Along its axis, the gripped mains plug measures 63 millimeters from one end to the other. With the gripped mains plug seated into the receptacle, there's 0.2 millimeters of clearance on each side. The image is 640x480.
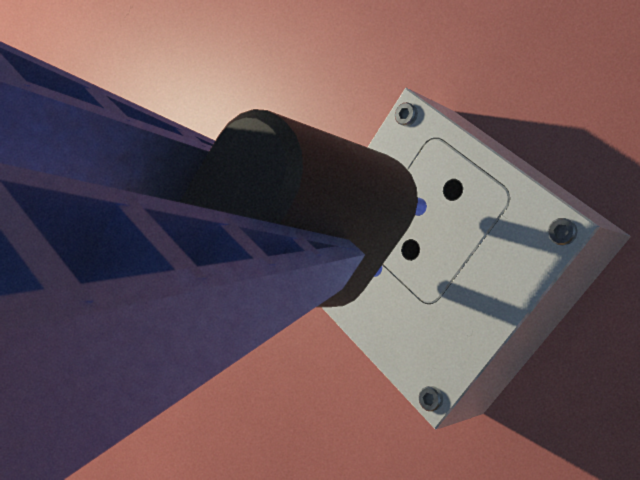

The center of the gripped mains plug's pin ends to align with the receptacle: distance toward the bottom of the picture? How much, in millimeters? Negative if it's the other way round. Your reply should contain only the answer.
-5.8

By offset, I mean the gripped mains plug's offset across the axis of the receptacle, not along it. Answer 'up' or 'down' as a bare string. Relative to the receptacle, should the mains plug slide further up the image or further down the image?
up

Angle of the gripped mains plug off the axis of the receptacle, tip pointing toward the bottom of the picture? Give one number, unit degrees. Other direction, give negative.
0.9

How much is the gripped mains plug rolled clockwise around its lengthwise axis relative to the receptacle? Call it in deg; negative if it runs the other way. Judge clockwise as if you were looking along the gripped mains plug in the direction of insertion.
0.0

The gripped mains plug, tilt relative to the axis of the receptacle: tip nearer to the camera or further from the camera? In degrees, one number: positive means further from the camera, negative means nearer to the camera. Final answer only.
2.5

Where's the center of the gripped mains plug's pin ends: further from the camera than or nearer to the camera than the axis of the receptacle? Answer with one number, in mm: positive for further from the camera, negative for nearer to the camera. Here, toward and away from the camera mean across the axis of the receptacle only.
3.2

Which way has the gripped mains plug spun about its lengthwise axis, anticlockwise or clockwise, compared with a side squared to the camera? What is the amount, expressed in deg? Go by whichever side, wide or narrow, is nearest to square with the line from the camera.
clockwise, 28.9°
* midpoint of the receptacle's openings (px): (431, 220)
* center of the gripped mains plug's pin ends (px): (397, 238)
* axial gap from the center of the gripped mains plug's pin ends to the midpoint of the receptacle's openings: 9.7 mm
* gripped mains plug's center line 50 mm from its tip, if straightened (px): (259, 219)
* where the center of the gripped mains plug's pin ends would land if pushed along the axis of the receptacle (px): (416, 240)
